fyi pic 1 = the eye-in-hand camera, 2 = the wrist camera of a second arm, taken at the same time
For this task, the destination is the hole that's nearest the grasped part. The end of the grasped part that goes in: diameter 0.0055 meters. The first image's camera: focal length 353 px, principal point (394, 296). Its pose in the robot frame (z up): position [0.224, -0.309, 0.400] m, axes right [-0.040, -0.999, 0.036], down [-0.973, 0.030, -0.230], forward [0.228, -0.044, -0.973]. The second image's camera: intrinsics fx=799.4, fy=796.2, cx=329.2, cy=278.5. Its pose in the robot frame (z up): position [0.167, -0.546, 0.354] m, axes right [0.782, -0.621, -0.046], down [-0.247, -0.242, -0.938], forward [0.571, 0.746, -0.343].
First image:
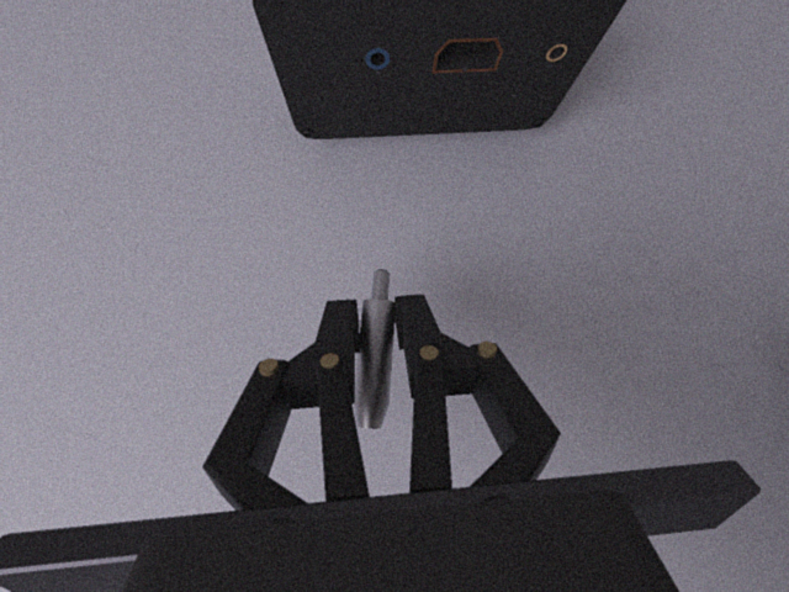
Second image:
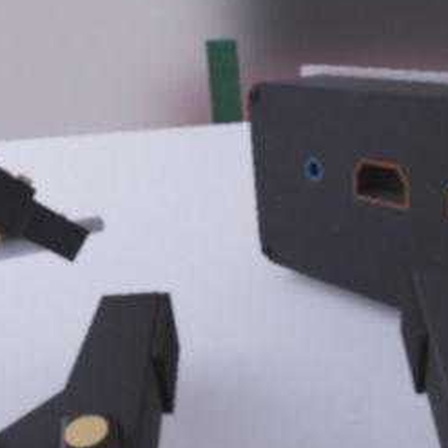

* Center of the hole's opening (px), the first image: (377, 59)
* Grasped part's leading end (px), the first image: (381, 270)
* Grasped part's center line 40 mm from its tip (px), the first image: (372, 394)
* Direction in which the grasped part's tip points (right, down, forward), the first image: [0.07, -0.97, 0.24]
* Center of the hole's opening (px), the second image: (313, 169)
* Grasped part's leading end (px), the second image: (102, 223)
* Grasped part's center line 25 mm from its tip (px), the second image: (19, 238)
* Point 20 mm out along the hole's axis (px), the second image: (270, 179)
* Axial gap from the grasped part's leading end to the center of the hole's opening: 83 mm
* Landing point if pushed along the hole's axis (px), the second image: (306, 176)
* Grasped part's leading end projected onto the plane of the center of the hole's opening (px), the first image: (366, 66)

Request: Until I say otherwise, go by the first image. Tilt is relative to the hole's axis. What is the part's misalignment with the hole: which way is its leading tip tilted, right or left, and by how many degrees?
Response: Right, 8 degrees

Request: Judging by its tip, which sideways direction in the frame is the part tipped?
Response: Right

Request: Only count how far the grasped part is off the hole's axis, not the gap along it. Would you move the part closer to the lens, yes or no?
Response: Yes

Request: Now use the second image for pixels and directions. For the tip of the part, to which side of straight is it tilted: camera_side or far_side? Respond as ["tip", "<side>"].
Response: ["tip", "camera_side"]

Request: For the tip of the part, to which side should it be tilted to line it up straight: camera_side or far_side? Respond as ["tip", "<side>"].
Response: ["tip", "far_side"]

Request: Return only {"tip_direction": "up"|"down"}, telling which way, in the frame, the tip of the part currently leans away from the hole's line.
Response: {"tip_direction": "down"}

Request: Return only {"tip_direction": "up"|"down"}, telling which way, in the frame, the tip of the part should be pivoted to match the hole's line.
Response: {"tip_direction": "up"}
